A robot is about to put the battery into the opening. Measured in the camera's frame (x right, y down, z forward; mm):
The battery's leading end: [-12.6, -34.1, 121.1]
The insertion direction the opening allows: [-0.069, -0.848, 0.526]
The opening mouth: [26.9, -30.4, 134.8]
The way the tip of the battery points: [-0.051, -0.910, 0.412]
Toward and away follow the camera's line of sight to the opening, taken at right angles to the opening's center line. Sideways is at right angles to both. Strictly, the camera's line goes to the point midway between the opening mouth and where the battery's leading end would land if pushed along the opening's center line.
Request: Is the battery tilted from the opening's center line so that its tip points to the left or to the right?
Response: right

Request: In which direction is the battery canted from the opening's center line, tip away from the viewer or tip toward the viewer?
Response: toward

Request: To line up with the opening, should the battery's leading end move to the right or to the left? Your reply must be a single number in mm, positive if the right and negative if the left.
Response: 37.3

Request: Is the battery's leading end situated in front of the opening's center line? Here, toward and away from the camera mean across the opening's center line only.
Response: yes
